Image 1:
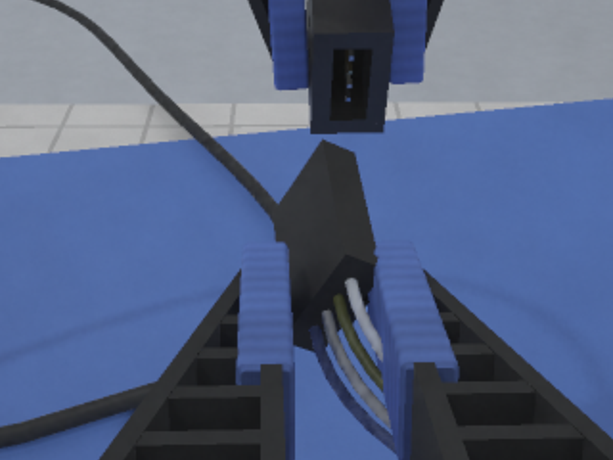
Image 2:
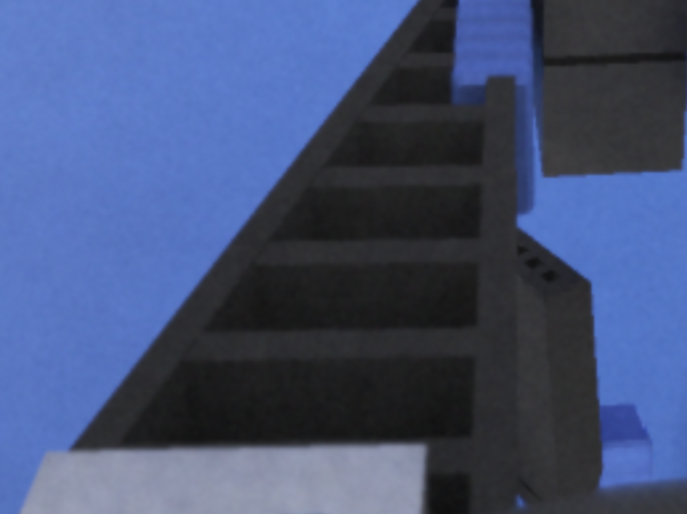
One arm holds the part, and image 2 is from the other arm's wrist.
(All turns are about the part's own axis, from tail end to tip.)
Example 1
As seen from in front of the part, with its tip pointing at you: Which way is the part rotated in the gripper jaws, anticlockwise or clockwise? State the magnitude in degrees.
29° anticlockwise
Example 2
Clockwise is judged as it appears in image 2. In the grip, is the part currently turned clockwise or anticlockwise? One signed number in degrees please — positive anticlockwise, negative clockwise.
29
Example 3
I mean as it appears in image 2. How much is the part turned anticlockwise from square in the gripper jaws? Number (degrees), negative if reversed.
29
